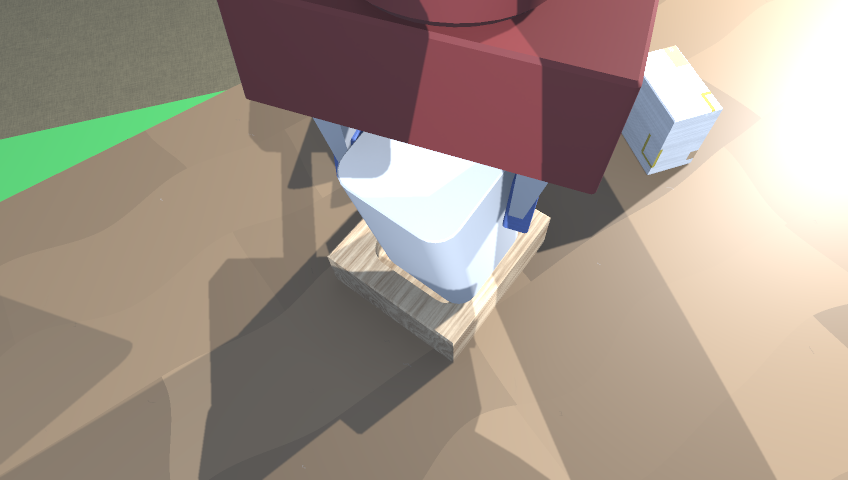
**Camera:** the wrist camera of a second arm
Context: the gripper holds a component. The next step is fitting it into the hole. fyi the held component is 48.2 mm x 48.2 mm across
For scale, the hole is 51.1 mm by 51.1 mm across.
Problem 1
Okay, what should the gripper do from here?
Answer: Swing the component's rear end 5.7° right and 8.6° farther from the camera, pivoting on its tip. Move the component 4.1 mm left and 2.9 mm farther from the camera. Then slide it straight in.

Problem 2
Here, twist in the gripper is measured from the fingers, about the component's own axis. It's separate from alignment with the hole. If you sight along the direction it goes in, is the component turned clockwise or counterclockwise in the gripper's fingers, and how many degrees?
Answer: Clockwise, 17.9 degrees

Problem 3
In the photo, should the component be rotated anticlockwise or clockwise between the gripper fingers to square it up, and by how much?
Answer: It should be rotated 17.9° anticlockwise between the fingers.
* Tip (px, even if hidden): [451, 239]
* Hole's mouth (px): [442, 240]
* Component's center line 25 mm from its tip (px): [445, 219]
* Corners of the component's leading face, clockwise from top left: [441, 175], [524, 226], [463, 310], [380, 252]
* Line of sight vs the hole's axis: 28.6°
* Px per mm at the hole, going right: 2.1
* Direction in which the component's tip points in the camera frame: [0.15, 0.34, 0.93]
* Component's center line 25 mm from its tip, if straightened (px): [451, 211]
